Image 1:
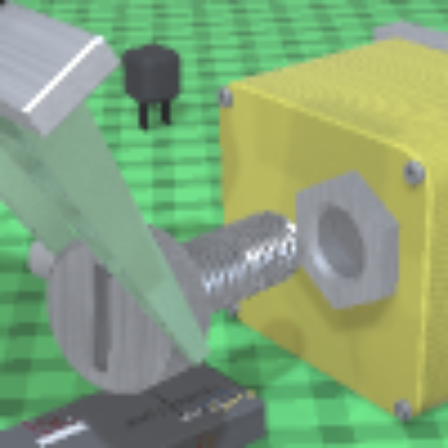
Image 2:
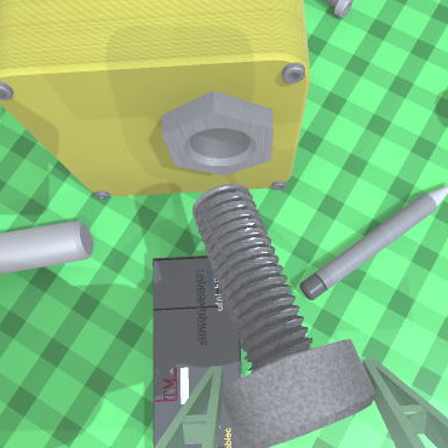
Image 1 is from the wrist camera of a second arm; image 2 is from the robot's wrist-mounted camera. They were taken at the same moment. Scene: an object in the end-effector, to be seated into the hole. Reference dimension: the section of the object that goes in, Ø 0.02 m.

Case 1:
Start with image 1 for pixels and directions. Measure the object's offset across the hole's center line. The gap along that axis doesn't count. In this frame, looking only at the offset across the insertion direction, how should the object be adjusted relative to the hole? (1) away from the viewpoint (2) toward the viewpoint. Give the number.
1
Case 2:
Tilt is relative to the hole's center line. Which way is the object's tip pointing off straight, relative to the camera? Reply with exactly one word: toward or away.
away
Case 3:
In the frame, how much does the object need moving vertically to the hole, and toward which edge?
6 mm, toward the bottom edge
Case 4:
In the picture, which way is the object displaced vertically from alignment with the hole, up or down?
Up
